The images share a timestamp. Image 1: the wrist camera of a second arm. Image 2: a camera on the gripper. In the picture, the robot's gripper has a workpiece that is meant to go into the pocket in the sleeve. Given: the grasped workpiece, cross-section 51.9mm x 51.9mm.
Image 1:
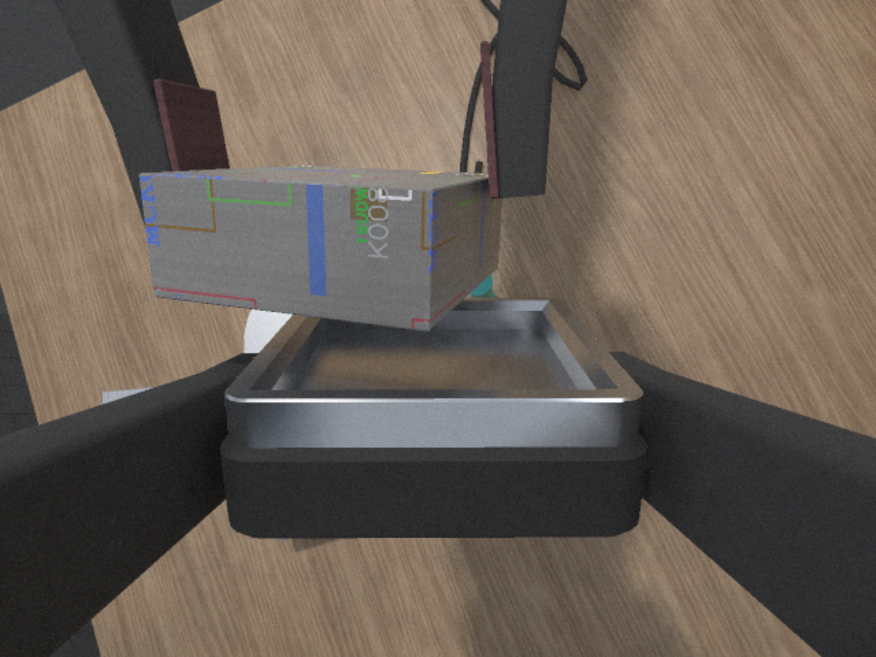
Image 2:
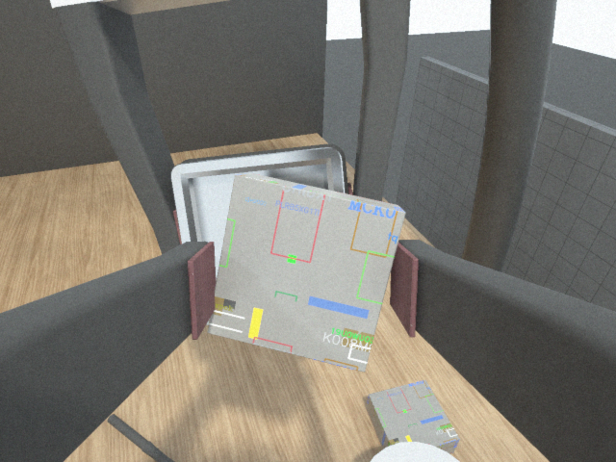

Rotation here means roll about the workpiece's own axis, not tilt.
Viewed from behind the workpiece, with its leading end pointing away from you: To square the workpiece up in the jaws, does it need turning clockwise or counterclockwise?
counterclockwise
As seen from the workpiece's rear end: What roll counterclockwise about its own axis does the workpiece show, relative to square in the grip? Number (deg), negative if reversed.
-12
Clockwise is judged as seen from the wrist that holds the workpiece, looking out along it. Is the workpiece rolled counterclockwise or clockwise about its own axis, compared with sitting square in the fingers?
clockwise
